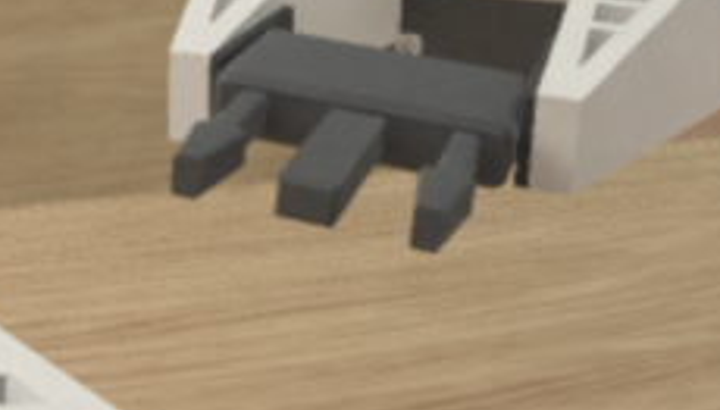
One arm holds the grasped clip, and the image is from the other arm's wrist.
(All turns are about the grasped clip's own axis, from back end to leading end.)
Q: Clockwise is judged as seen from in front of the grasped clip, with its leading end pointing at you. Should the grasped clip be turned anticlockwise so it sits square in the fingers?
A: yes

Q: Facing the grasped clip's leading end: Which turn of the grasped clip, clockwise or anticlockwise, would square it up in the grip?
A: anticlockwise

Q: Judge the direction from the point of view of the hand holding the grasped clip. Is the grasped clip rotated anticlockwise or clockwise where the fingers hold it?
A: anticlockwise
